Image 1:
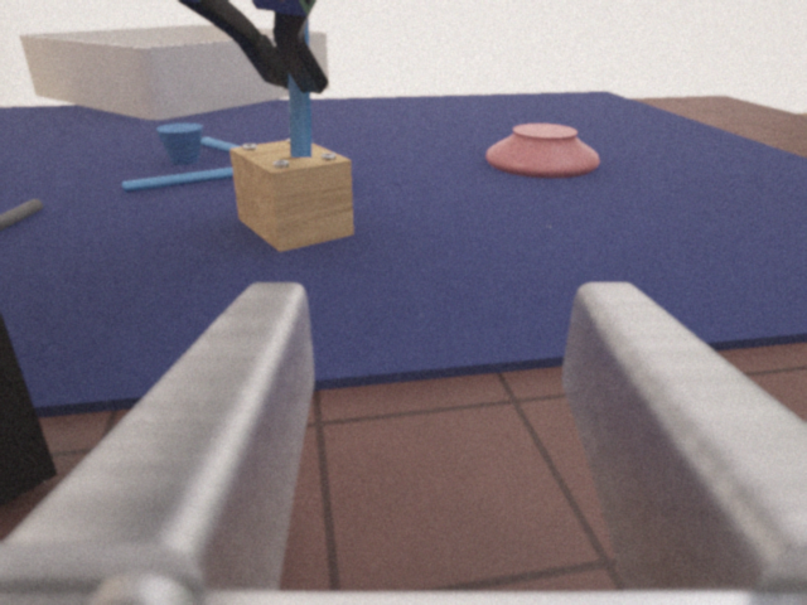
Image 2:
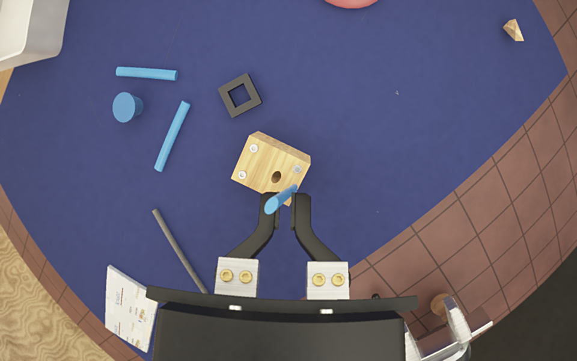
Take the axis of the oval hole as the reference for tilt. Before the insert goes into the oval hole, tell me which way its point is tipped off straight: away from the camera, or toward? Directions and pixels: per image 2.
Away
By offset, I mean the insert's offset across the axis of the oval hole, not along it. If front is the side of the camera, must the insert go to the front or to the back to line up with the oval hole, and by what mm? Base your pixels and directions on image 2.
To the front, 2.9 mm.
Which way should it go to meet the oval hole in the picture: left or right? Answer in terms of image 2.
Left
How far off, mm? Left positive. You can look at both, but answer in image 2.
-11.3 mm
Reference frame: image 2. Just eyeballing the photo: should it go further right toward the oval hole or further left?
It should go further left.
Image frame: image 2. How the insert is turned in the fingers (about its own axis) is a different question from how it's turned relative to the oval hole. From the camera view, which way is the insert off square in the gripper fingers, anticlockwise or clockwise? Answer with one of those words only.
clockwise
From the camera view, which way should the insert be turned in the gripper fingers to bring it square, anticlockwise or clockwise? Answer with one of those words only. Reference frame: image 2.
anticlockwise
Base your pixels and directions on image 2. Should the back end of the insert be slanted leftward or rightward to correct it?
It should be slanted rightward.
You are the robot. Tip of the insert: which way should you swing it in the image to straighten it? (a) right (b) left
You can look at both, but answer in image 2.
b
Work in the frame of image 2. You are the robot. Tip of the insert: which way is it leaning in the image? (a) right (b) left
a
